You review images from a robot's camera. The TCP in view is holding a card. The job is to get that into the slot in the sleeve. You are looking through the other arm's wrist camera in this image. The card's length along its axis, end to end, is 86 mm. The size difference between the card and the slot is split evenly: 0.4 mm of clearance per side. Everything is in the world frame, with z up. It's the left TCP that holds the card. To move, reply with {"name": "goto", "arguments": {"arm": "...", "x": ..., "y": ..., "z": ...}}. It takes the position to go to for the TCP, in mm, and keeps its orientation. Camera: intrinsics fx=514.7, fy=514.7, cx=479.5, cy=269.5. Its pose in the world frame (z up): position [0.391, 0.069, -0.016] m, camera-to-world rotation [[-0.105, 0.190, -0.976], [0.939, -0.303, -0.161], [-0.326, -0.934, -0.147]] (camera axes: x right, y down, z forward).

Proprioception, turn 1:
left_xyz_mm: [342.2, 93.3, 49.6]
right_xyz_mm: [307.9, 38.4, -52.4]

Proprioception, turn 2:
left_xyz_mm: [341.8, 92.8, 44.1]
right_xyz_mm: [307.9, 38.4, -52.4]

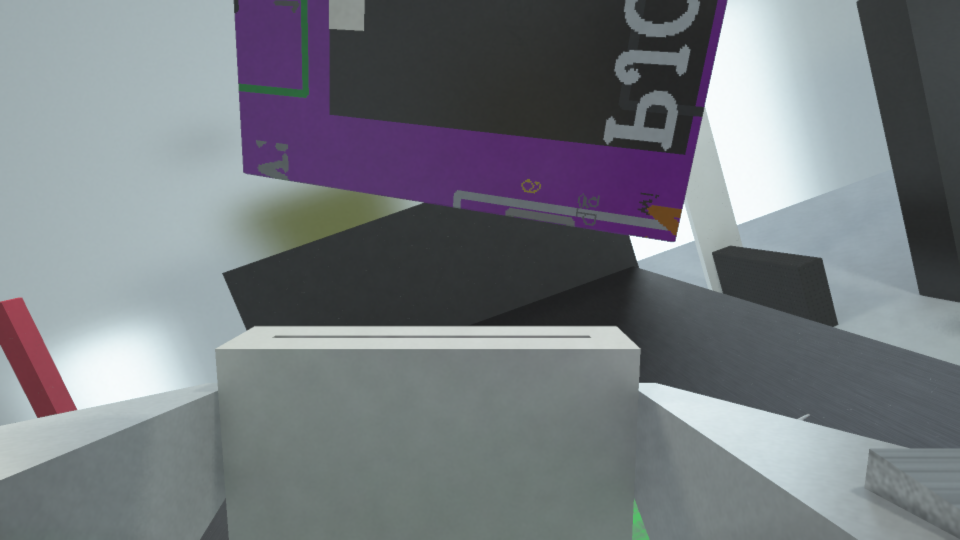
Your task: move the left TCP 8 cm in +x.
{"name": "goto", "arguments": {"arm": "left", "x": 421.8, "y": 92.8, "z": 44.1}}
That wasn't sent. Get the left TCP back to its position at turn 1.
{"name": "goto", "arguments": {"arm": "left", "x": 342.2, "y": 93.3, "z": 49.6}}
